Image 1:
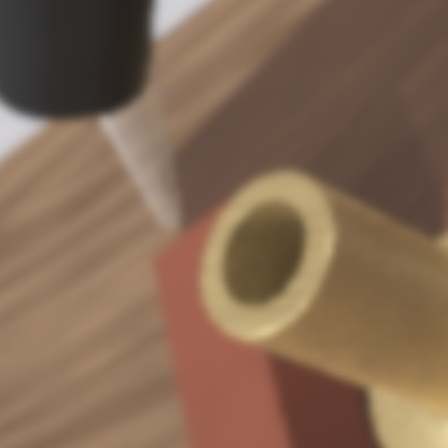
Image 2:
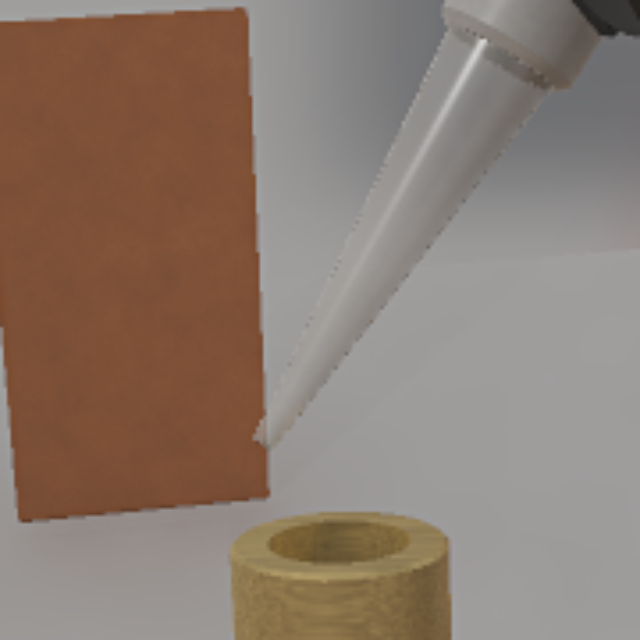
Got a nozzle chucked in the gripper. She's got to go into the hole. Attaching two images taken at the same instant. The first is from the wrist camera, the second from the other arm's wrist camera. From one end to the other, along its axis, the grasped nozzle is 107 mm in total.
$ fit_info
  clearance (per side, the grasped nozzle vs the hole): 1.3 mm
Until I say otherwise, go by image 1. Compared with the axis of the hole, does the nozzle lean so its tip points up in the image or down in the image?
Down
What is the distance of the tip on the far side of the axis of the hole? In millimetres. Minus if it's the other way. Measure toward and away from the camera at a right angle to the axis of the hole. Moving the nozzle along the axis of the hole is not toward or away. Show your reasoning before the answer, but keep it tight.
Image 1: tip at [170, 220], hole at [263, 253]
Image 2: tip at [263, 444], hole at [339, 541]
Let g be the gap along the axis, d the offset away from image 1's camera, and s the offset downward in image 1
s ≈ 0.9 mm
In image 1 it looks 11.1 mm out along the axis: 0.73 g + 0.68 d = 11.1
In image 2 it looks -6.6 mm across the axis (right is positive): -0.84 d - 0.54 s = -6.6
Solving: g = 8.4 mm, d = 7.3 mm
Final answer: 7.3
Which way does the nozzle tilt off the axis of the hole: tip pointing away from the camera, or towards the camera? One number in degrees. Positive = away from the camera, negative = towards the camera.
26
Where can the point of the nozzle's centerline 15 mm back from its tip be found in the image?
[144, 145]
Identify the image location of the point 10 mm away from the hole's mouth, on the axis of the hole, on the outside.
[202, 225]
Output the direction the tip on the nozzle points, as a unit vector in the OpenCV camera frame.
[0.25, 0.68, 0.69]
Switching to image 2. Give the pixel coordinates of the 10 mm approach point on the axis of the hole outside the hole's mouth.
[335, 433]
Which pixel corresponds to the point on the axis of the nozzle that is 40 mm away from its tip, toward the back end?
[503, 53]
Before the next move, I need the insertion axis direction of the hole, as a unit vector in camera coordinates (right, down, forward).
[0.05, 0.95, 0.31]
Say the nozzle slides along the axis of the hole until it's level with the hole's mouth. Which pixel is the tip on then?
[267, 533]
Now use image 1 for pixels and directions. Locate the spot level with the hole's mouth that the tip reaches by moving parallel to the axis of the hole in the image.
[221, 243]
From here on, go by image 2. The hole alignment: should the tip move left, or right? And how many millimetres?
Right, 6.5 mm
